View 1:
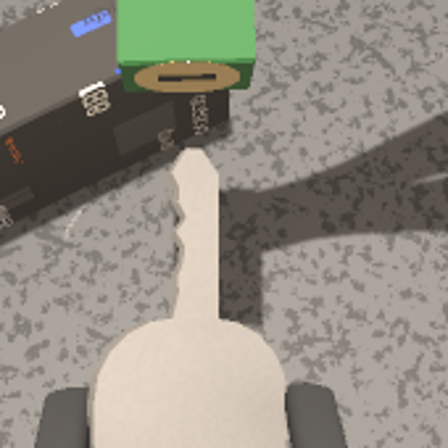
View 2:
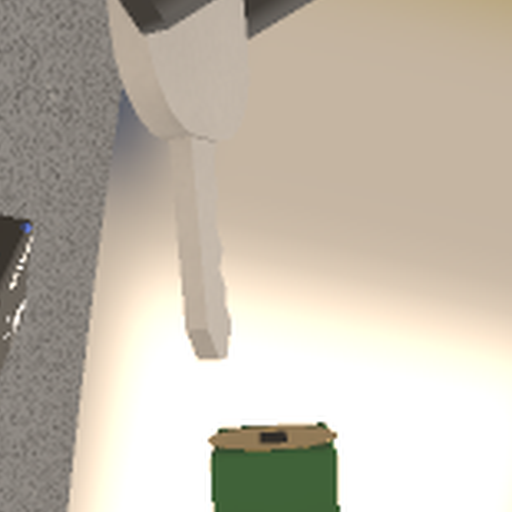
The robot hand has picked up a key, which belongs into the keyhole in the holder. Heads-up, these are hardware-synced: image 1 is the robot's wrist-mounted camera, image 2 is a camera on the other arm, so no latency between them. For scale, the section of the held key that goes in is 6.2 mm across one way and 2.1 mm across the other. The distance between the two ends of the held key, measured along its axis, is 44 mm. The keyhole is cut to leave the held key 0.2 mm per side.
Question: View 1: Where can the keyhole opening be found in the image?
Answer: (187, 77)

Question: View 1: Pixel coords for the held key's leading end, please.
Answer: (191, 150)

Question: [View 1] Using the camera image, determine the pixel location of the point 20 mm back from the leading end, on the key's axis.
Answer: (190, 318)

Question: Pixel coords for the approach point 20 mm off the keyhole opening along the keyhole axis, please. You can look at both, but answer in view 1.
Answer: (191, 249)

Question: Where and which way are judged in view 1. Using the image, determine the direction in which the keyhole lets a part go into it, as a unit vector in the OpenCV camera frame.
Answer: [-0.02, -1.00, -0.04]

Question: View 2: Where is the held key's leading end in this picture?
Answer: (212, 359)

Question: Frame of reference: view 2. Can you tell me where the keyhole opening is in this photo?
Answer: (272, 437)

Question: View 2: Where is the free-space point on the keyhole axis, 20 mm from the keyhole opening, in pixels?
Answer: (263, 219)

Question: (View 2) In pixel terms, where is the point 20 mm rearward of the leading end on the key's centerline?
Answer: (193, 140)

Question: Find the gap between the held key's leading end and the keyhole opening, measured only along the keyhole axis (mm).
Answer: 7

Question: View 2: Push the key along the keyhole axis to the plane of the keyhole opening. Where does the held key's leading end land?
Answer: (217, 440)

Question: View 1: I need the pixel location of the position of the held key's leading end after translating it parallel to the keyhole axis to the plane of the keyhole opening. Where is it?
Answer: (189, 90)

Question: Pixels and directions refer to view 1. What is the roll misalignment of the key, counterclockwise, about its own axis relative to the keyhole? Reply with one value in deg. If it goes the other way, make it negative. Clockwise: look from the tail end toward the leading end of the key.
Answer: -20

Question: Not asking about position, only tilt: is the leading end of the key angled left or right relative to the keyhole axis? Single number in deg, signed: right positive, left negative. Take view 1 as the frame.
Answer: 2

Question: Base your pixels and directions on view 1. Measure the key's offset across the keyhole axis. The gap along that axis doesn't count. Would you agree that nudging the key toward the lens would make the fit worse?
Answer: No

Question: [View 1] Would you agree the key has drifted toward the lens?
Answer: No

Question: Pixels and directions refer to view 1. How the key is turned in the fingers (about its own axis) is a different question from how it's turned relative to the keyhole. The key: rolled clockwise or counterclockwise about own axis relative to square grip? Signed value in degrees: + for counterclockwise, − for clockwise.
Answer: -20

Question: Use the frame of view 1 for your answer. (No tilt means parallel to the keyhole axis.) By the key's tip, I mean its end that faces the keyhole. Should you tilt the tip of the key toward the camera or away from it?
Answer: away

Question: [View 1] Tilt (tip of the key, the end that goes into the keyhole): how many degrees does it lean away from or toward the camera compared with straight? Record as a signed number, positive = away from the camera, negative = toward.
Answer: -2°
